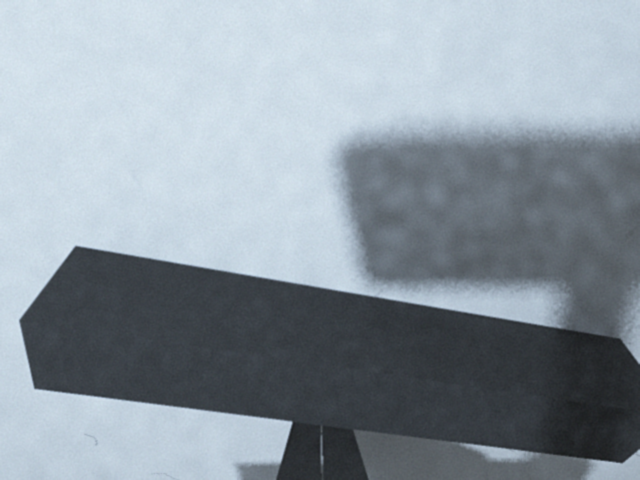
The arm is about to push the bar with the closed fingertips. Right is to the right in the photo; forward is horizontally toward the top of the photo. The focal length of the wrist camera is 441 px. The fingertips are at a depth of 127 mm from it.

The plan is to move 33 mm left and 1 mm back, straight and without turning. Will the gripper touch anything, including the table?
No.

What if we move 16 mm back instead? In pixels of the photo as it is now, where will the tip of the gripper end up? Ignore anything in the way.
(321, 446)

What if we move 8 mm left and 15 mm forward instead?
(291, 383)
